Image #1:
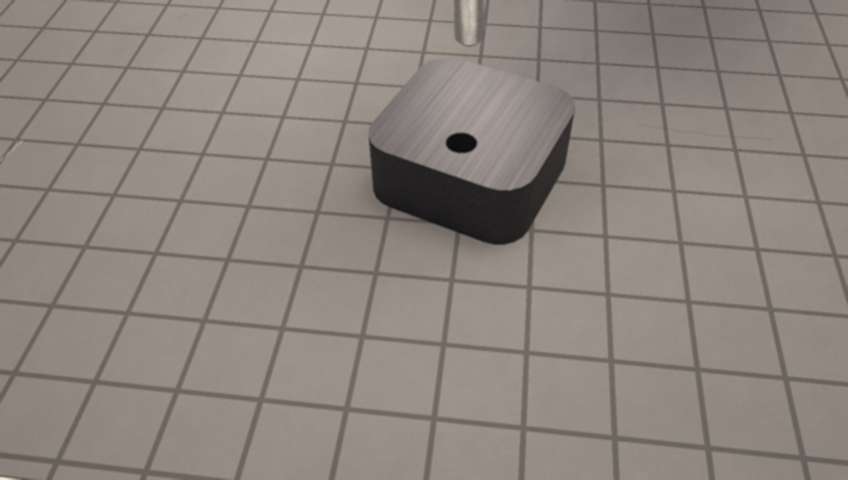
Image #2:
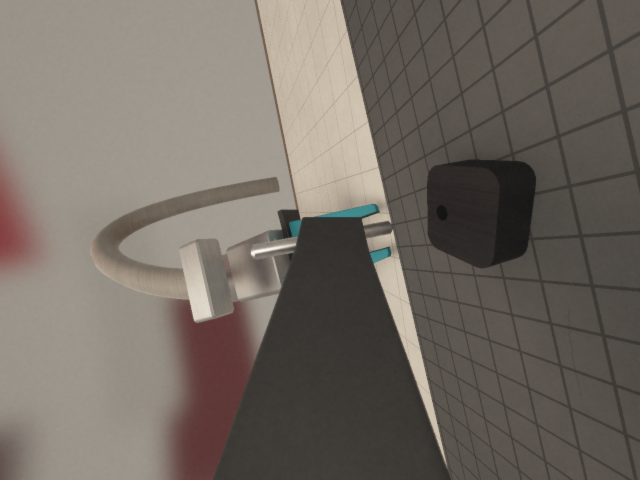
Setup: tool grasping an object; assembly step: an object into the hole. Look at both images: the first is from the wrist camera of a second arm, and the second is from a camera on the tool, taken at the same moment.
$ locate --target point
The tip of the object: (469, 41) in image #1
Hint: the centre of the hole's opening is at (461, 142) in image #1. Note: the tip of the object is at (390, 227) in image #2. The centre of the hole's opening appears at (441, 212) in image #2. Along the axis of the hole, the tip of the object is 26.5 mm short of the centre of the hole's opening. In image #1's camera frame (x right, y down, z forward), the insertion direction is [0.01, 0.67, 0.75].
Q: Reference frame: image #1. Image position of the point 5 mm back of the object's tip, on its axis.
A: (469, 18)

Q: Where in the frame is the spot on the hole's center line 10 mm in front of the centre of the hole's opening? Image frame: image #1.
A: (462, 106)

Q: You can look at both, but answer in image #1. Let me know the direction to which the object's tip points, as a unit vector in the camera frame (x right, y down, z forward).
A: [0.05, 0.67, 0.74]

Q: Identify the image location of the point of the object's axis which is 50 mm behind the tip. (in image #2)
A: (273, 248)

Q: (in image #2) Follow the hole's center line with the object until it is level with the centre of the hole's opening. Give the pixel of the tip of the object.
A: (441, 215)

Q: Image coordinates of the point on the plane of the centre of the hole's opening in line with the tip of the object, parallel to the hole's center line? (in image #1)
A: (465, 144)

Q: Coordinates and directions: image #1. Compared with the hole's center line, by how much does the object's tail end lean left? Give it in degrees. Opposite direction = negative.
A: 2

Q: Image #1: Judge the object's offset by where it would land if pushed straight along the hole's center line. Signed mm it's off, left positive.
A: -0.9 mm

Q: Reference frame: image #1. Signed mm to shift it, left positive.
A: 0.9 mm

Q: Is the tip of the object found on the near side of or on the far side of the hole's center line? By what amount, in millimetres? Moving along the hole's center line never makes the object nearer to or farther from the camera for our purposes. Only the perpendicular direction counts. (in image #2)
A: far side, 0.4 mm
